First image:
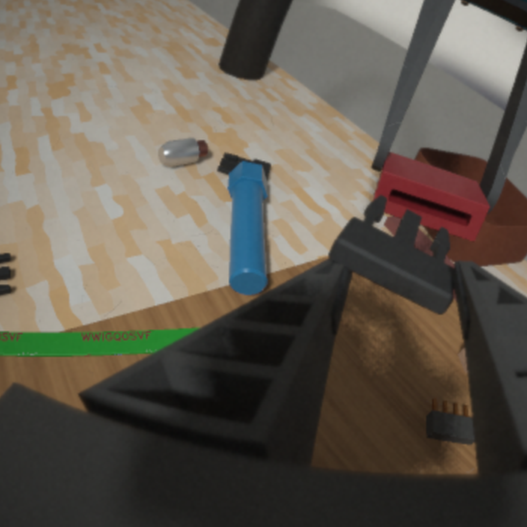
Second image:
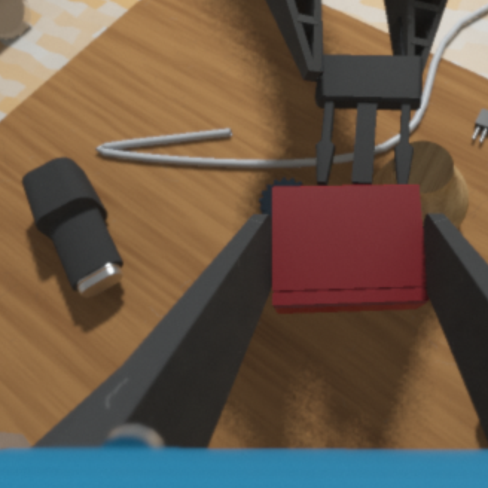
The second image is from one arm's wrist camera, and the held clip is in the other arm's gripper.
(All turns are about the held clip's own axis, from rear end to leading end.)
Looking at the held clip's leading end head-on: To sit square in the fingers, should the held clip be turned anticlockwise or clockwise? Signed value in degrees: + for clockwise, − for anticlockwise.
24
